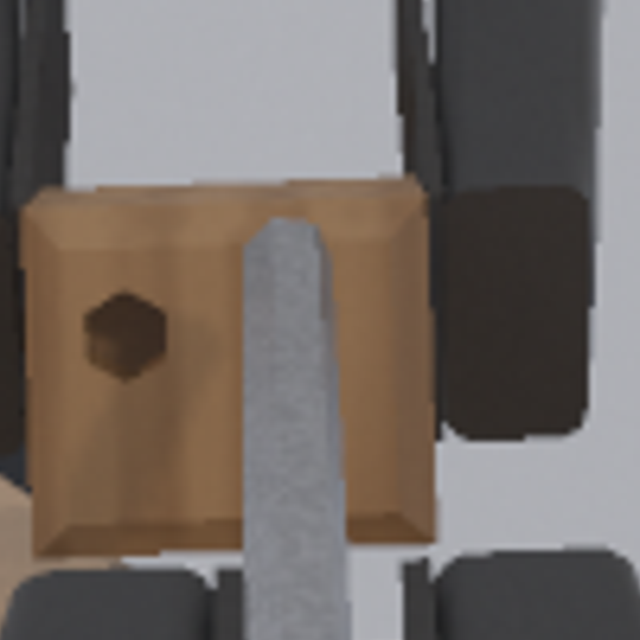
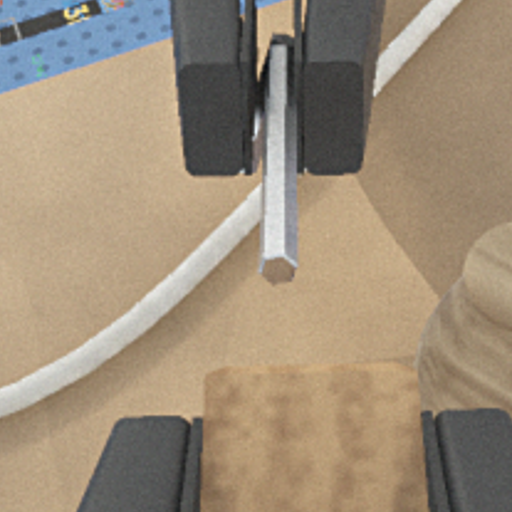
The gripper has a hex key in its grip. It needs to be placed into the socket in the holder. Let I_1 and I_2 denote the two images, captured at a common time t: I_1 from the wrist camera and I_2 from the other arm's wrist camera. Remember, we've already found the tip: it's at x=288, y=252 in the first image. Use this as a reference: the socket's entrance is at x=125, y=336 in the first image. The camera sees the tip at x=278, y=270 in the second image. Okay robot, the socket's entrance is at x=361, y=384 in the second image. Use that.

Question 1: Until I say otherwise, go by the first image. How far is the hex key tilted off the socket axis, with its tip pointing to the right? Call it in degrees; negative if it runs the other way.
-1
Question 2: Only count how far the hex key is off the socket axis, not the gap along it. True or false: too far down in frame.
False
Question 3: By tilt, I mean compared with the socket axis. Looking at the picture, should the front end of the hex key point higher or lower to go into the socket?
lower
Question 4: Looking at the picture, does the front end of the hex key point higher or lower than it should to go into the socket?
higher
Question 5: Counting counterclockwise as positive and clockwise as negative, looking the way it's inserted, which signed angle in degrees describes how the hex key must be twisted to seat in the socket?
-18°
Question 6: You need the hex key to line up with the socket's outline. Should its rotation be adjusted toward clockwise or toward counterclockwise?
It should be adjusted toward clockwise.
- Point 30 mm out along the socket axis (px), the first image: x=98, y=400
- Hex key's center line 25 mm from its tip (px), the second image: x=279, y=167
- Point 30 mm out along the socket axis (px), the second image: x=351, y=178
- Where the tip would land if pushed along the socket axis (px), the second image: x=278, y=362
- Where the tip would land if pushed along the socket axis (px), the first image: x=287, y=235
